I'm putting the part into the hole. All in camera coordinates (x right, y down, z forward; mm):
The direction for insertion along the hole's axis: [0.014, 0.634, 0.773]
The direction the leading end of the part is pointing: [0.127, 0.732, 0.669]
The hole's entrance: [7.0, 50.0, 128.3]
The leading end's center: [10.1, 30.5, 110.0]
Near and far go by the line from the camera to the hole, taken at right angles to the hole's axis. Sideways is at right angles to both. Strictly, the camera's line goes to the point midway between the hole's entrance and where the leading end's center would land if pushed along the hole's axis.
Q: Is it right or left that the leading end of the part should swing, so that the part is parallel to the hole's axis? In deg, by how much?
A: 8° left

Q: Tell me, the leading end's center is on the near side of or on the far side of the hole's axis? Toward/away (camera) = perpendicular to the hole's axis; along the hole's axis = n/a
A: far side

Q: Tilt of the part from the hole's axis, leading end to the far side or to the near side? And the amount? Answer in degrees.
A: 7° to the near side

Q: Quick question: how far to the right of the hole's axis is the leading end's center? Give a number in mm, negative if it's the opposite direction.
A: +3
